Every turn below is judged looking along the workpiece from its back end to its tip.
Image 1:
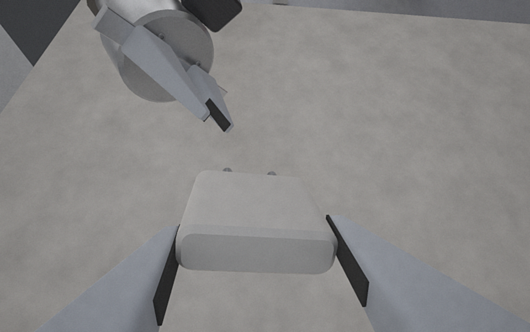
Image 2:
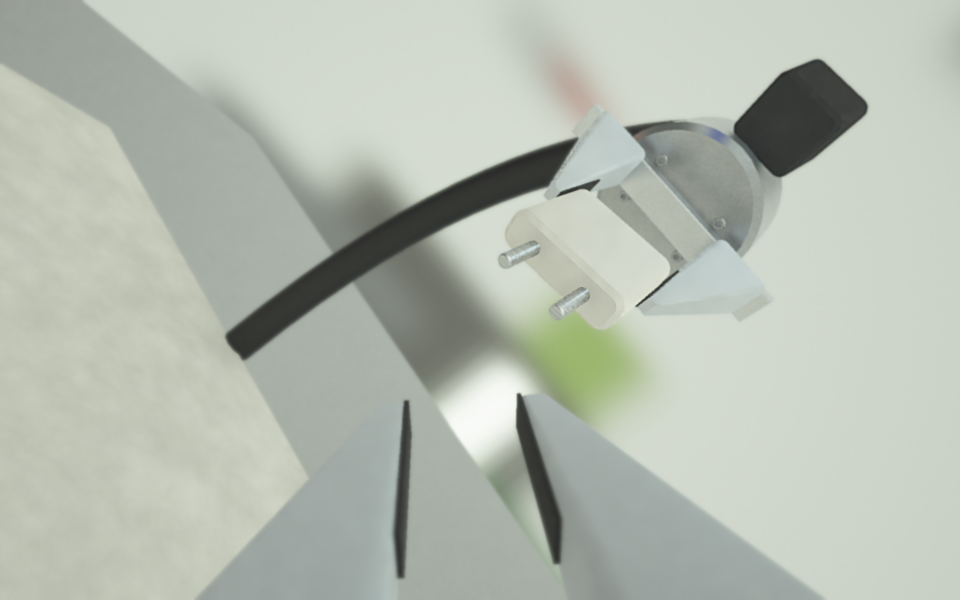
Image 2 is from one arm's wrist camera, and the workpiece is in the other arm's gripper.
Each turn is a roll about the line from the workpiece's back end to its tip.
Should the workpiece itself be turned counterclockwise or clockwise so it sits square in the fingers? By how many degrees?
Counterclockwise, 8°
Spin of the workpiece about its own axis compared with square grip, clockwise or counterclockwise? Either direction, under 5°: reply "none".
Clockwise
